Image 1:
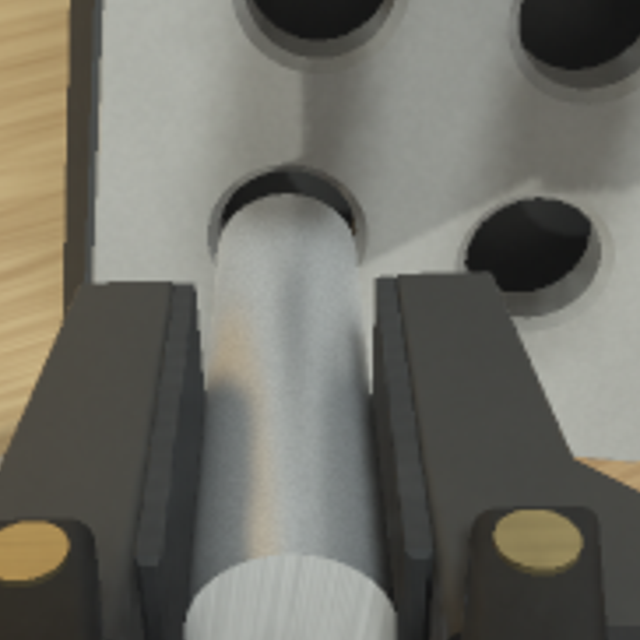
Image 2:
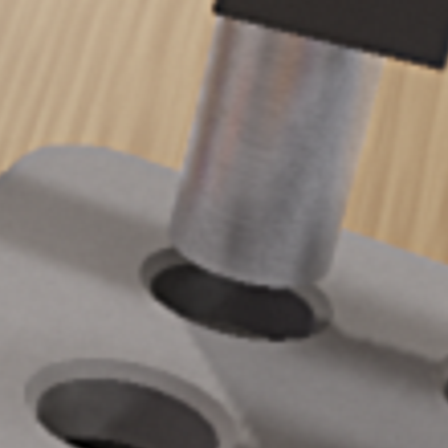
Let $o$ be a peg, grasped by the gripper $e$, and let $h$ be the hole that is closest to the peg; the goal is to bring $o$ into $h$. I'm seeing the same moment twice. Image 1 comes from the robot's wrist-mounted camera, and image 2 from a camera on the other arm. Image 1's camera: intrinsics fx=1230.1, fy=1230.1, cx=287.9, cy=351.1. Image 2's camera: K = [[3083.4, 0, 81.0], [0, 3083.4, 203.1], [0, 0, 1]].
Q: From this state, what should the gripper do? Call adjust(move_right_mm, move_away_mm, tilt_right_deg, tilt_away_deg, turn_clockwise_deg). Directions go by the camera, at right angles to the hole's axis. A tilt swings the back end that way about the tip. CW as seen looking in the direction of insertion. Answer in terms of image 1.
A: adjust(0.1, 0.1, 0, -1, 0)
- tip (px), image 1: (286, 257)
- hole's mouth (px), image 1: (287, 238)
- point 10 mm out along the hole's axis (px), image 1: (287, 286)
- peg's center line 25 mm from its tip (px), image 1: (288, 404)
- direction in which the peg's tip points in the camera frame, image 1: [-0.01, -0.55, 0.84]
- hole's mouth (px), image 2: (236, 291)
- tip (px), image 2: (249, 246)
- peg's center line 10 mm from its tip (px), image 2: (277, 135)
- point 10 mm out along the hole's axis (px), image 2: (264, 183)
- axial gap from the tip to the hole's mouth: 4.3 mm
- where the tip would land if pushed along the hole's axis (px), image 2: (238, 291)
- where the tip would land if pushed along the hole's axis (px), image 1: (286, 237)
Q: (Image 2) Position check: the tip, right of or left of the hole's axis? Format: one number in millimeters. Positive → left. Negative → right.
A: -0.1
